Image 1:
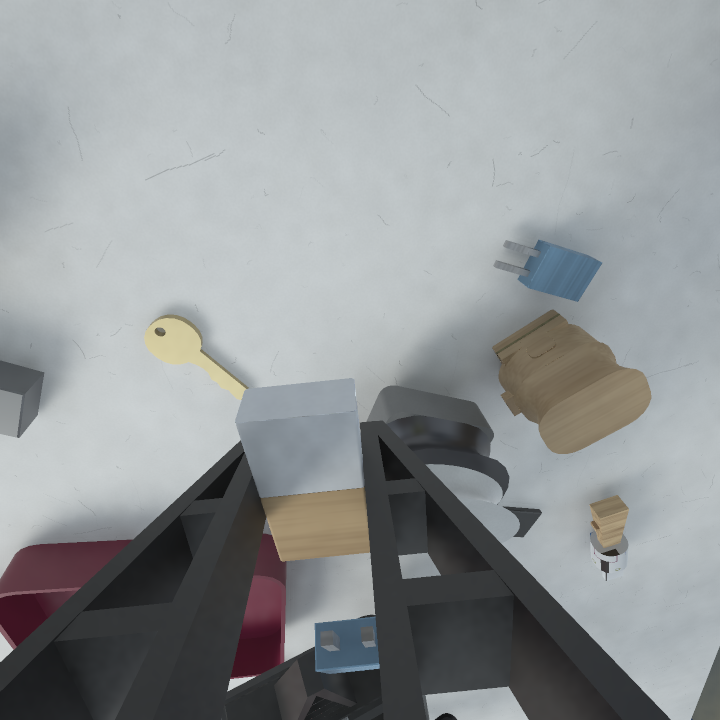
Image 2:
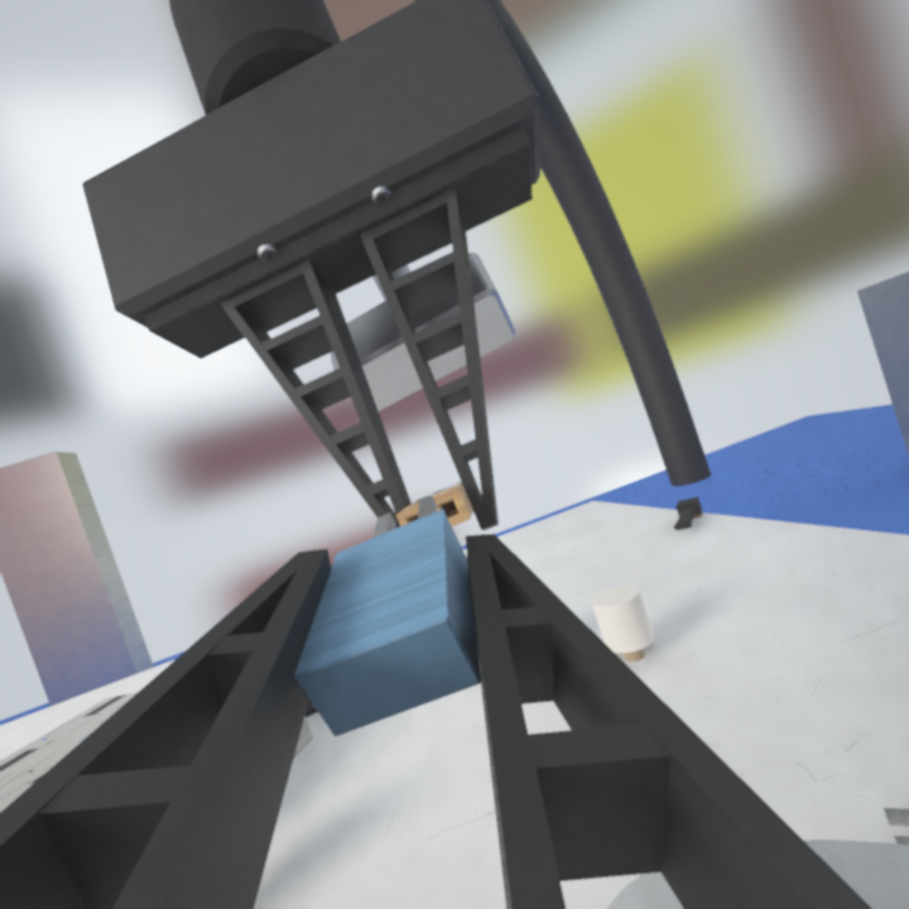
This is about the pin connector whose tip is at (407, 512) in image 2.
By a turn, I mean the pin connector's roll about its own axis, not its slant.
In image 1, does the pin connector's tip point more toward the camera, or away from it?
Toward

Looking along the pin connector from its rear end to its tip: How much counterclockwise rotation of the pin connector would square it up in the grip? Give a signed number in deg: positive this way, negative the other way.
-19

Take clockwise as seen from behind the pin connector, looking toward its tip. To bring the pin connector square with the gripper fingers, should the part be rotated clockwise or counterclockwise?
Clockwise

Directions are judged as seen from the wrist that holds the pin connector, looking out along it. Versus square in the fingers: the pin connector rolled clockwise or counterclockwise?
Counterclockwise
